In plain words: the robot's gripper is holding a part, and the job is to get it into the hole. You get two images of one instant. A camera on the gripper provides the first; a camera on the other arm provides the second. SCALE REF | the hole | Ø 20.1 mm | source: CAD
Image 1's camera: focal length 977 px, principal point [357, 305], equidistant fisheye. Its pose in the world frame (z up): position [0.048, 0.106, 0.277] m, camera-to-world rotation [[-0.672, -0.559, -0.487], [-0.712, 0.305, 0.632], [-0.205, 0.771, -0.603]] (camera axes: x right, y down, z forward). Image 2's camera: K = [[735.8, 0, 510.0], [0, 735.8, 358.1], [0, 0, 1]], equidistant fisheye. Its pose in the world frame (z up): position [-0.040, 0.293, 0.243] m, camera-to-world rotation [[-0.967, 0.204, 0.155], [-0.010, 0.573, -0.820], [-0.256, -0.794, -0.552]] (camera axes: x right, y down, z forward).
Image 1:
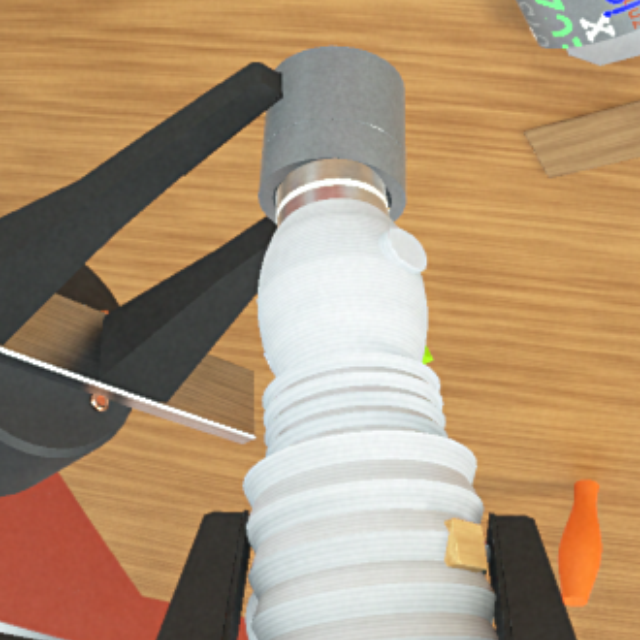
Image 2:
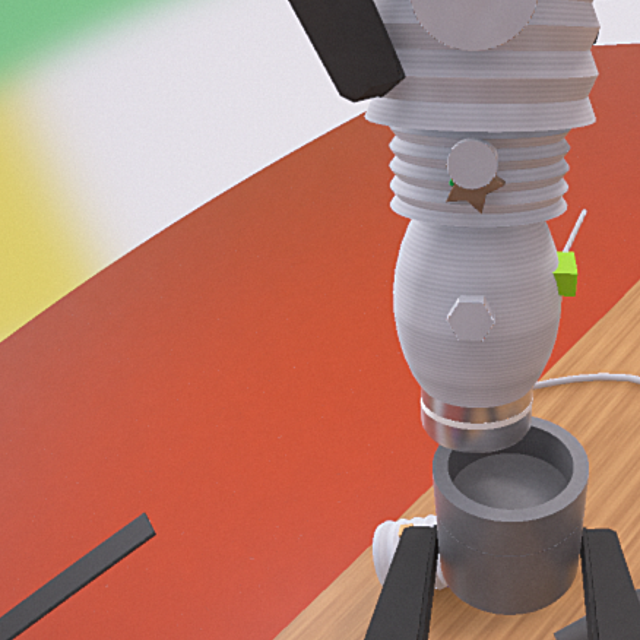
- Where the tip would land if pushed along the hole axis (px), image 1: [330, 174]
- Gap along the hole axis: 4 mm
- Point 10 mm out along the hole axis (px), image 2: [511, 415]
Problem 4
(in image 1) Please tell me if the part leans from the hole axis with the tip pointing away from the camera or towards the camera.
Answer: Away
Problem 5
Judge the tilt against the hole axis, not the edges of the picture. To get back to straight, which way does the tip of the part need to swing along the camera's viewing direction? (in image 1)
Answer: Toward the camera
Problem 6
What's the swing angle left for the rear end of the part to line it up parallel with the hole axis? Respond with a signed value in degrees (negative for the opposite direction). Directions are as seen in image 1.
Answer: +6
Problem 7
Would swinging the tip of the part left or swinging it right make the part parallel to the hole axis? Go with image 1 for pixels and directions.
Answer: Right
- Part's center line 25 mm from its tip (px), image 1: [344, 326]
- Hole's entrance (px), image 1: [332, 201]
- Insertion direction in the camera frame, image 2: [-0.01, 0.82, 0.57]
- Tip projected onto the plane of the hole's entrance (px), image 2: [476, 440]
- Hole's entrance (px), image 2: [510, 463]
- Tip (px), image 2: [476, 424]
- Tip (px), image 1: [330, 192]
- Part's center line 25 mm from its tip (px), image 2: [477, 278]
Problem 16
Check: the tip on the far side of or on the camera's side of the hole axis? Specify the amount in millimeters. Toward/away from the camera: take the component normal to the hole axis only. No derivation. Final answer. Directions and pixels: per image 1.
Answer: 8 mm to the camera's side
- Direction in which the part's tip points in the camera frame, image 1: [-0.10, -0.84, 0.53]
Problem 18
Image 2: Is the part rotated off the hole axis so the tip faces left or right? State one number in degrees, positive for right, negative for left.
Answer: -1
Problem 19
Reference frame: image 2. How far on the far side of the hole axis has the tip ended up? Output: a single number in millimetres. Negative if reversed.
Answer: +6
